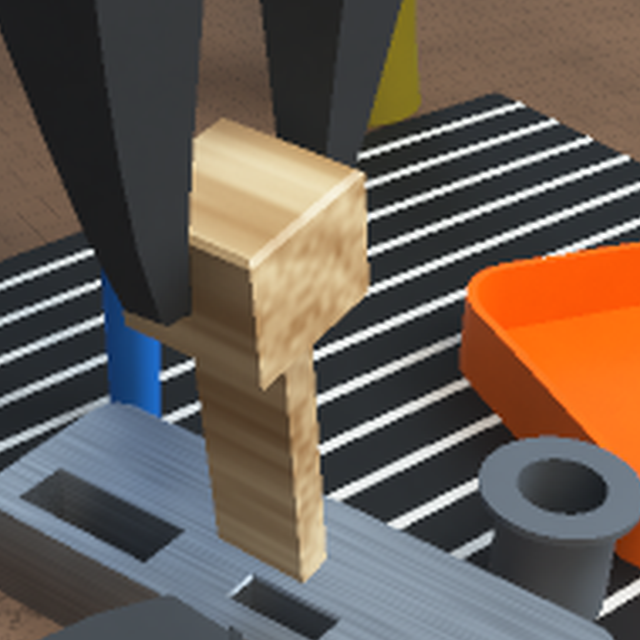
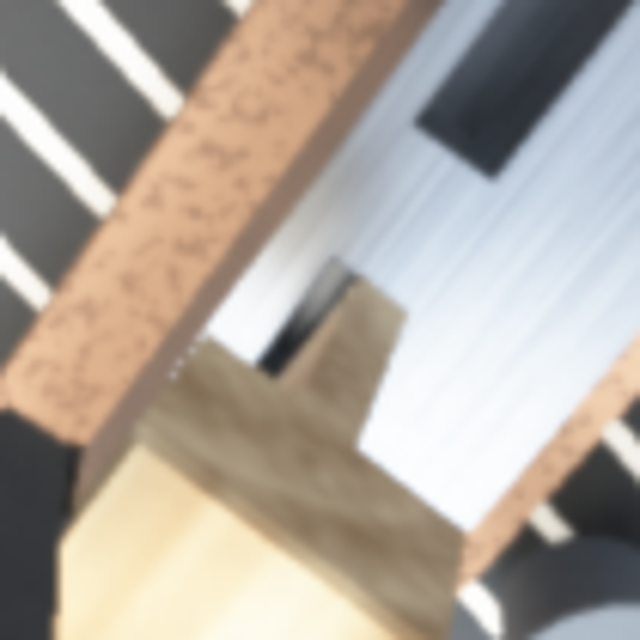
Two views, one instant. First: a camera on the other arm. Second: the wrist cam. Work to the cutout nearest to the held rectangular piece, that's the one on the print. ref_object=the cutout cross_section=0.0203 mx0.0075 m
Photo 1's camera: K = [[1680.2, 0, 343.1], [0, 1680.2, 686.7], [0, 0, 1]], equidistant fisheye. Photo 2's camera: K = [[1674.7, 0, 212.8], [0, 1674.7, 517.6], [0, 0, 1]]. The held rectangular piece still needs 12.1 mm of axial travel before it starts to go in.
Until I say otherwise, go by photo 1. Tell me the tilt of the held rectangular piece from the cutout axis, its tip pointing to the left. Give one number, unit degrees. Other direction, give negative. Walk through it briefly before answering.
Tip at [271, 548]
50 mm back along its center line: [251, 352]
If it were straight, that would be at [277, 320]
The difference has a component of 24.6 px to the left
At about 5.99 px/mm, that's 24.6 / 5.99 = 4.1 mm
Its back end leans asin(4.1 / 50) = 5° that way, so its tip points to the right
So: -5
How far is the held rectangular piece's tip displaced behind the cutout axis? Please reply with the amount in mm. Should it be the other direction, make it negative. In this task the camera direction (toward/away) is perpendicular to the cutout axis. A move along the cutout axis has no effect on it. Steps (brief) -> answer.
Photo 1: tip at [271, 548], cutout at [283, 607]
Photo 2: tip at [335, 356], cutout at [309, 340]
Let g be the gap along the axis, d the offset away from photo 1's camera, and s the offset to the right in photo 1
s ≈ -2.5 mm
In photo 1 it looks 11.0 mm out along the axis: 0.75 g + 0.66 d = 11.0
In photo 2 it looks 3.0 mm across the axis (right is positive): 1.0 d - 0.06 s = 3.0
Solving: g = 12.2 mm, d = 2.8 mm
So: 2.8
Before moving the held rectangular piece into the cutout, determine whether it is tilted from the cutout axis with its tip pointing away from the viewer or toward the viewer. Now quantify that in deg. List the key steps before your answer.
If it were straight, the held rectangular piece would be seen about 51° from end-on
It's seen about 41° from end-on
Its back end leans 51 - 41 = 10° toward the viewer, so its tip points away from the viewer
So: Away, 10 degrees
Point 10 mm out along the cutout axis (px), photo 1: [284, 567]
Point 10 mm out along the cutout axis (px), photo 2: [311, 369]
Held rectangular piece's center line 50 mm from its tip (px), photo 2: [262, 506]
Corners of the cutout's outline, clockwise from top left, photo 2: [333, 261], [381, 294], [287, 415], [240, 384]
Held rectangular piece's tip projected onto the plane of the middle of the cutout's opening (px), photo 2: [332, 321]
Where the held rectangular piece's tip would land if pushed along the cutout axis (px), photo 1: [270, 597]
